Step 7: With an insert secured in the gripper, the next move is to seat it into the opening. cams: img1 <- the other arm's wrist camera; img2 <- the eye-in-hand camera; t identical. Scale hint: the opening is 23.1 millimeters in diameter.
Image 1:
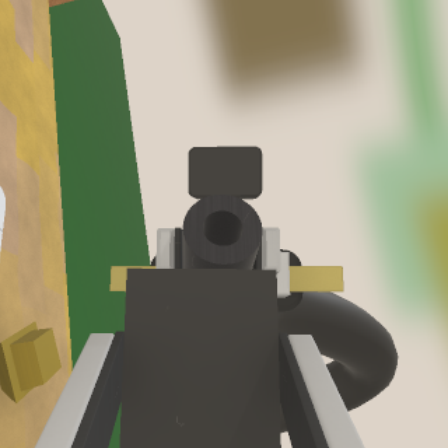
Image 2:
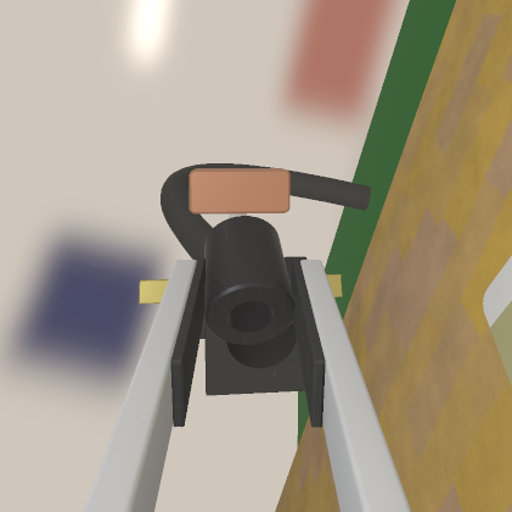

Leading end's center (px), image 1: (222, 227)
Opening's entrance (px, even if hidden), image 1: (198, 352)
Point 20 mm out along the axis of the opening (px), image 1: (198, 348)
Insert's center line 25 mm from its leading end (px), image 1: (216, 264)
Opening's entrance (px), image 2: (261, 337)
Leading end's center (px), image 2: (242, 245)
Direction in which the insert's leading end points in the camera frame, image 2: [-0.10, -0.50, 0.86]
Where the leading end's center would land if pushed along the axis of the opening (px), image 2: (241, 240)
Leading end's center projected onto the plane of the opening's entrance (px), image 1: (223, 225)
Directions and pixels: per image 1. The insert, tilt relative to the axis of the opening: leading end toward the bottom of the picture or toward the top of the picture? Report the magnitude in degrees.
Up, 18°
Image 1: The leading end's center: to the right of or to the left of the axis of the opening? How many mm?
Right, 6.9 mm
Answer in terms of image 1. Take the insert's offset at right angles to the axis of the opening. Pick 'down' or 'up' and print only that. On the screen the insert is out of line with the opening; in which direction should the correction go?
down
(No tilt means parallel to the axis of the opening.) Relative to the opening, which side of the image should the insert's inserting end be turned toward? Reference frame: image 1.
Left
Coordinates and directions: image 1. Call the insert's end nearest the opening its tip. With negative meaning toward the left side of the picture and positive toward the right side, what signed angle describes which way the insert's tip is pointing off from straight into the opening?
+2°
